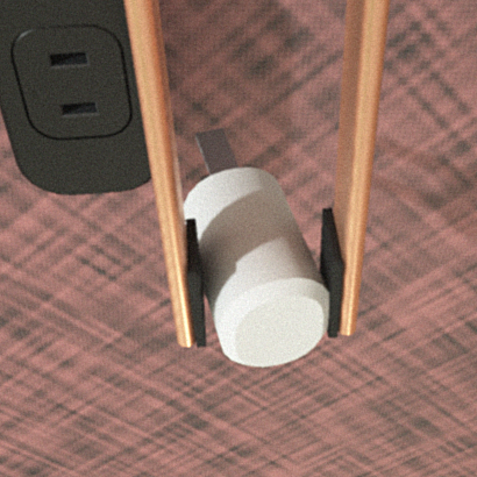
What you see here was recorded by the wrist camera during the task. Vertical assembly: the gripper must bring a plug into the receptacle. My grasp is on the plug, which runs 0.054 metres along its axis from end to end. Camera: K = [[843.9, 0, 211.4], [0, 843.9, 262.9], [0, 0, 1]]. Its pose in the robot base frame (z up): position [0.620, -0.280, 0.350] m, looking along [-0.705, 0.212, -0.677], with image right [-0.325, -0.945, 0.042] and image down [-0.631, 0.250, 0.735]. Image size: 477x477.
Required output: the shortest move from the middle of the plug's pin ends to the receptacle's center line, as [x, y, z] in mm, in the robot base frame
[27.0, 21.5, 0.0]

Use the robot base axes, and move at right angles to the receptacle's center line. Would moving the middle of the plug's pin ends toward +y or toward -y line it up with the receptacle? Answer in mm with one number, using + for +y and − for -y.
+21.5

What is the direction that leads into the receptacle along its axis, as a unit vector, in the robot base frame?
[0.00, 0.00, -1.00]

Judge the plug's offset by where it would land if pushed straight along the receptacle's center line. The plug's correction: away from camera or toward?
Toward the camera.

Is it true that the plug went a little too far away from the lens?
Yes

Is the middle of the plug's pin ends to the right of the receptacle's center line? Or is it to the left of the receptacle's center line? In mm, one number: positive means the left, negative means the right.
-30.4

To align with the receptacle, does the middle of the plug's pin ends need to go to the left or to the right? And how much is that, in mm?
Left, 30.4 mm

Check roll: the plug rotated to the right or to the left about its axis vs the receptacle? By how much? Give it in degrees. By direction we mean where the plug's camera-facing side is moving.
Left, 1°

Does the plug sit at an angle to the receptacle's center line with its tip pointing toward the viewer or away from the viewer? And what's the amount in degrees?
Away, 2°

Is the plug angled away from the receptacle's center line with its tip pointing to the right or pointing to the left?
Left

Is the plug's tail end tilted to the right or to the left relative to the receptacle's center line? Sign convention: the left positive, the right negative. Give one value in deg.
-11

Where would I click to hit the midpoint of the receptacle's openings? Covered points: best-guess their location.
(73, 85)

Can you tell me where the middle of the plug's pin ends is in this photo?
(210, 154)

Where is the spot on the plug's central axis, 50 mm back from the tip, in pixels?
(272, 315)

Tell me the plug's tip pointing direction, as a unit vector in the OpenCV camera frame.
[-0.24, -0.70, 0.68]

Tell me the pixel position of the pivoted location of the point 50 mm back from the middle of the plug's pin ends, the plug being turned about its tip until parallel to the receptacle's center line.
(221, 325)

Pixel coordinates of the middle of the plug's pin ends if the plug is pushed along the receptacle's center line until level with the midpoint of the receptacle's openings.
(210, 149)
